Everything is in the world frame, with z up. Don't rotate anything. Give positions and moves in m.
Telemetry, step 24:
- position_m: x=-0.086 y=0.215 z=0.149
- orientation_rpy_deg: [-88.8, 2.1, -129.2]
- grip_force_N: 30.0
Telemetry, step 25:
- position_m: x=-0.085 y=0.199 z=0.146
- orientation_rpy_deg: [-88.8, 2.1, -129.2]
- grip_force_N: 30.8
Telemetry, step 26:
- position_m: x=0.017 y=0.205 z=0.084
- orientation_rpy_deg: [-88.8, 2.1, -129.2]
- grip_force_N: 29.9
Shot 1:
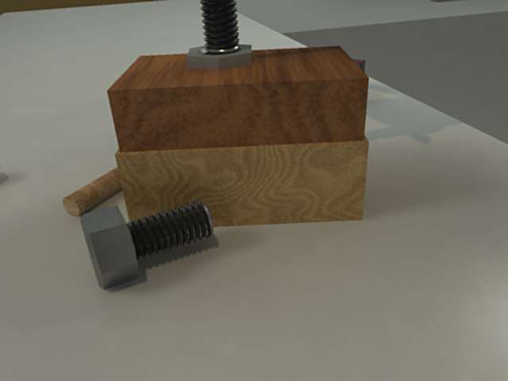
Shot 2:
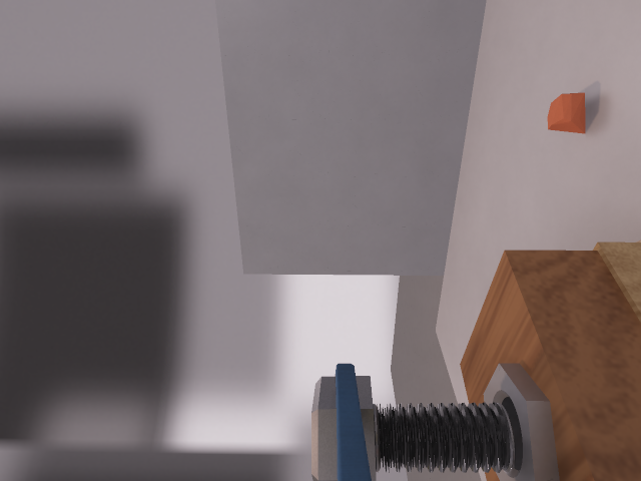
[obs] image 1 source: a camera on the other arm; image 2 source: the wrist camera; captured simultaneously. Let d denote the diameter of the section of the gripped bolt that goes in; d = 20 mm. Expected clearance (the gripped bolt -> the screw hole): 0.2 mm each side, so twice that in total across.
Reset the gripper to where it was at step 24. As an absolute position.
x=-0.086 y=0.215 z=0.149
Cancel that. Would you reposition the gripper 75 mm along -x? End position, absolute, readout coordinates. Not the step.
x=-0.058 y=0.205 z=0.084
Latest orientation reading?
[-88.8, 2.1, -129.2]
